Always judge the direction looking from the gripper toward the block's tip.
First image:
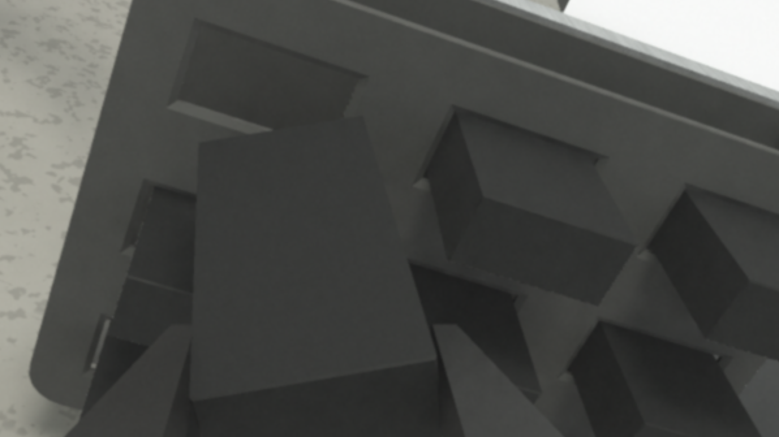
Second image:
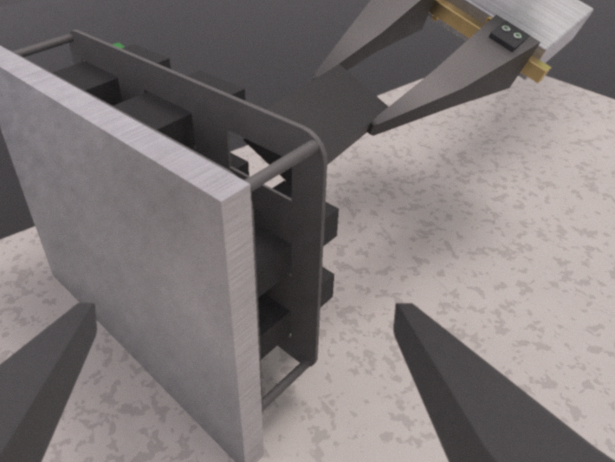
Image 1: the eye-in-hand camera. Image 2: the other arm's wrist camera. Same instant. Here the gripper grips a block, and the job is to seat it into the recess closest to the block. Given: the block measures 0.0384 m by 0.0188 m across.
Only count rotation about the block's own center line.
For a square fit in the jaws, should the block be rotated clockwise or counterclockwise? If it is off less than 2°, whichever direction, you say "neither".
clockwise

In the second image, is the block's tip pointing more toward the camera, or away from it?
toward

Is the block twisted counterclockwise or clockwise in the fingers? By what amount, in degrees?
7.7° counterclockwise
